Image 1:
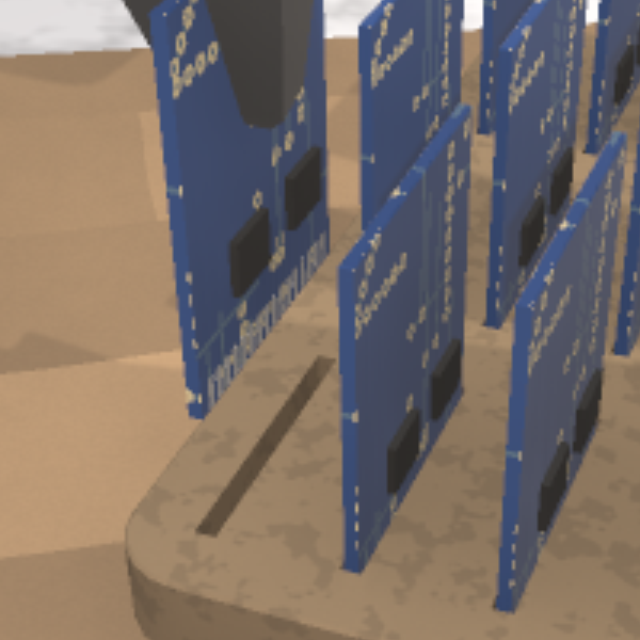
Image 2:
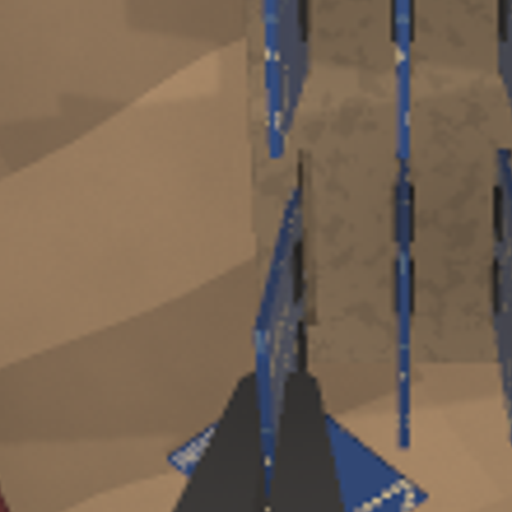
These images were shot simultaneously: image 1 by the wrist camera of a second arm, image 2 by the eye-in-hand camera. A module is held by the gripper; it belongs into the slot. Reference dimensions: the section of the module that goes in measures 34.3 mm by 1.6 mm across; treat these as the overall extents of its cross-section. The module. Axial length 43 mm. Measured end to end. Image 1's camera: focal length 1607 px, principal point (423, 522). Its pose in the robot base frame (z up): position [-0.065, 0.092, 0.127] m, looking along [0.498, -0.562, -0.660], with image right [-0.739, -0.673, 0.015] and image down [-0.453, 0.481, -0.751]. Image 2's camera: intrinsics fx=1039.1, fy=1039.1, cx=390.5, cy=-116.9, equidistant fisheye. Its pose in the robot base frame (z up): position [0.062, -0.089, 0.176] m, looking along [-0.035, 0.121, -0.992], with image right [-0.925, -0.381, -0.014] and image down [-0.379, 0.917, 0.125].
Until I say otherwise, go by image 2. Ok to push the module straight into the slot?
Yes. It's lined up and straight, so guide it straight in.
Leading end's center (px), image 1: (264, 331)
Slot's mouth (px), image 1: (270, 440)
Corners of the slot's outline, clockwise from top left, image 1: (318, 355), (337, 359), (215, 537), (194, 532)
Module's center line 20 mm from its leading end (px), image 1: (254, 167)
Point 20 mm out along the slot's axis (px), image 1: (261, 294)
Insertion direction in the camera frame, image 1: [-0.01, 0.75, 0.66]
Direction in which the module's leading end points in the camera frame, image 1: [-0.02, 0.75, 0.66]
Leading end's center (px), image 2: (299, 283)
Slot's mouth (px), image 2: (307, 241)
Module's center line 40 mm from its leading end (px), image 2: (271, 428)
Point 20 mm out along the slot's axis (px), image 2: (296, 297)
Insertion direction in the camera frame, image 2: [0.01, -0.12, 0.99]
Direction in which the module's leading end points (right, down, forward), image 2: [0.01, -0.12, 0.99]
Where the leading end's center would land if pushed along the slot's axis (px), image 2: (307, 241)
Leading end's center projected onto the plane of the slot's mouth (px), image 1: (270, 439)

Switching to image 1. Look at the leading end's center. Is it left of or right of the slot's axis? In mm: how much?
0 mm
